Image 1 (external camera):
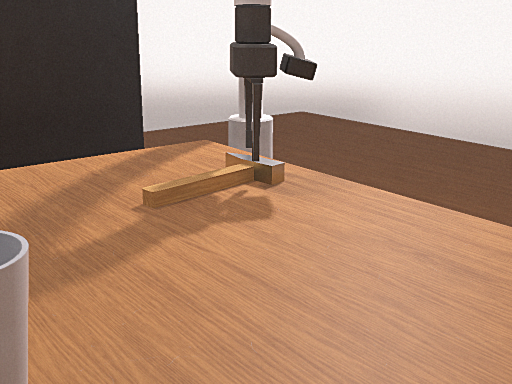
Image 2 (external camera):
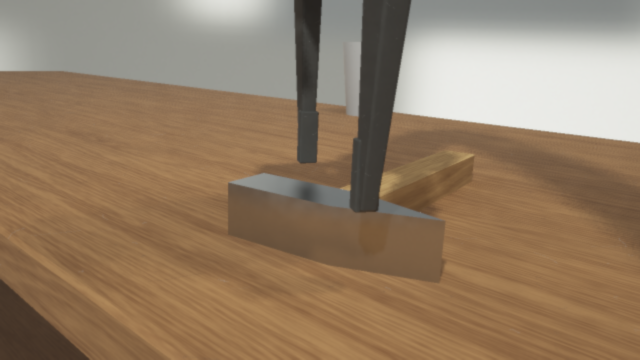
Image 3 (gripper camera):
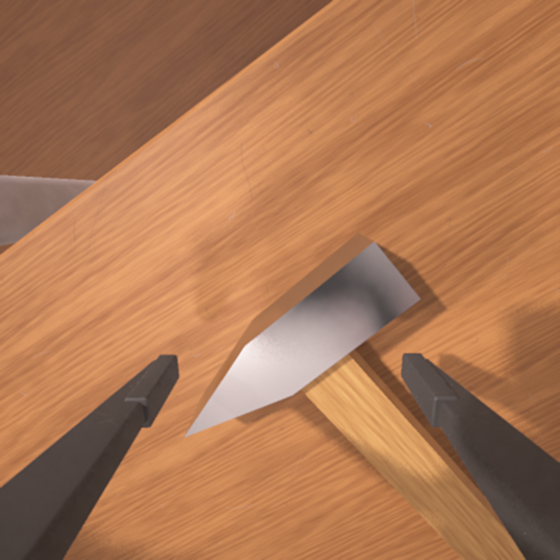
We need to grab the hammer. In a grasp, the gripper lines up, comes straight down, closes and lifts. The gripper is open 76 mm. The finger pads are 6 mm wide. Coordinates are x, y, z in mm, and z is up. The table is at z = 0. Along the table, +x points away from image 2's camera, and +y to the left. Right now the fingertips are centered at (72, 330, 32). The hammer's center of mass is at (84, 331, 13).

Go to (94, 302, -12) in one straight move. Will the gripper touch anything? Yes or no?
Yes
